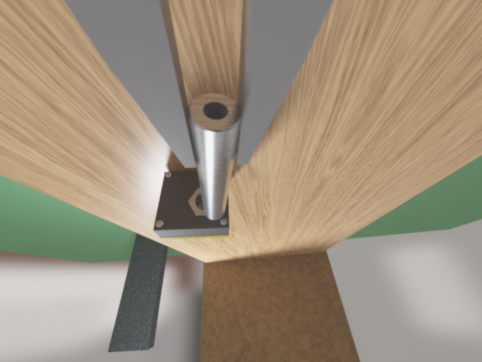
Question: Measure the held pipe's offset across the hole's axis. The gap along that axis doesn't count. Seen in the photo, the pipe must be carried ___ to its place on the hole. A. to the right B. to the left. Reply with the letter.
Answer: B
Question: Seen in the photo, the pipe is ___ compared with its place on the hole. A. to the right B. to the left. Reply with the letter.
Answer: A
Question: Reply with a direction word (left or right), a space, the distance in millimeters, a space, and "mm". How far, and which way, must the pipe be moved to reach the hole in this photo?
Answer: left 7.4 mm
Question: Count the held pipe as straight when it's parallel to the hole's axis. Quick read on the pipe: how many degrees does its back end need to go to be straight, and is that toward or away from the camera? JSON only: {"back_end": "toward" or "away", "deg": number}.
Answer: {"back_end": "away", "deg": 5}
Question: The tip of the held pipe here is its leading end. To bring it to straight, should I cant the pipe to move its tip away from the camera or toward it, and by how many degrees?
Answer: Tip toward the camera, 5°
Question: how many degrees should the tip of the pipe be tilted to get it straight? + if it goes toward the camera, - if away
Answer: +5°
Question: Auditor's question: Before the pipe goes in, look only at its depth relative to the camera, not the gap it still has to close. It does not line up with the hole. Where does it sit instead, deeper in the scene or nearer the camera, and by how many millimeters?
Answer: Nearer the camera, 16.0 mm
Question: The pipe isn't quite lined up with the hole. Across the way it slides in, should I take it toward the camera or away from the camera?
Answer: away
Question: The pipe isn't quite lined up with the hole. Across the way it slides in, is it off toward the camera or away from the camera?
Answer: toward
